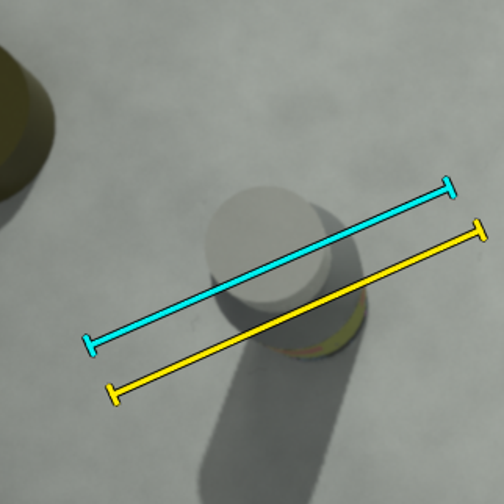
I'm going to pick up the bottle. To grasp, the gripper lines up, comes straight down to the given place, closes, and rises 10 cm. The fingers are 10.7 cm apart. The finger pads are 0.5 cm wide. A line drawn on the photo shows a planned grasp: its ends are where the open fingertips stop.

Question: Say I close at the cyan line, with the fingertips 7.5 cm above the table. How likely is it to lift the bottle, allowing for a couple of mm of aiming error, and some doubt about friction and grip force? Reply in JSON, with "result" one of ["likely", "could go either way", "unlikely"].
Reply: {"result": "likely"}
